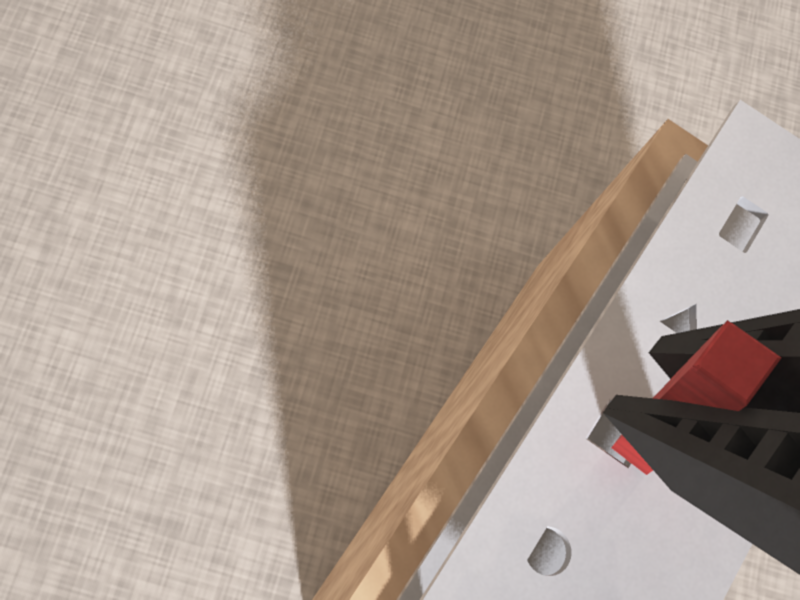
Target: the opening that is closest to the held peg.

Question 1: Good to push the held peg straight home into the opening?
Not yet. Tilt the held peg's tail end 6.5° down in the image and 7.9° away from the camera, pivoting on its tip. Turn it 5.8° counterclockwise, as seen from its tail end. Shift the held peg 3 mm up in the image and 2 mm towards the camera. Then slide it straight in.
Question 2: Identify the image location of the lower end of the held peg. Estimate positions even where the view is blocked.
[640, 445]
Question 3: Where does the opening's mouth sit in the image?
[619, 432]
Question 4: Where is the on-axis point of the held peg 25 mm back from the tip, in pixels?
[677, 413]
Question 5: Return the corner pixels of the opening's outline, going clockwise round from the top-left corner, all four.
[611, 399], [650, 426], [627, 465], [588, 438]
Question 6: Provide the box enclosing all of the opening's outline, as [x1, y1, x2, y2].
[588, 399, 650, 465]
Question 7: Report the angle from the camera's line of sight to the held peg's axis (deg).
16.0
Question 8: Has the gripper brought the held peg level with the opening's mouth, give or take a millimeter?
yes
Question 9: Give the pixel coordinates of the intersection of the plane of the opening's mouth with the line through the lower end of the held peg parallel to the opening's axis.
[638, 446]
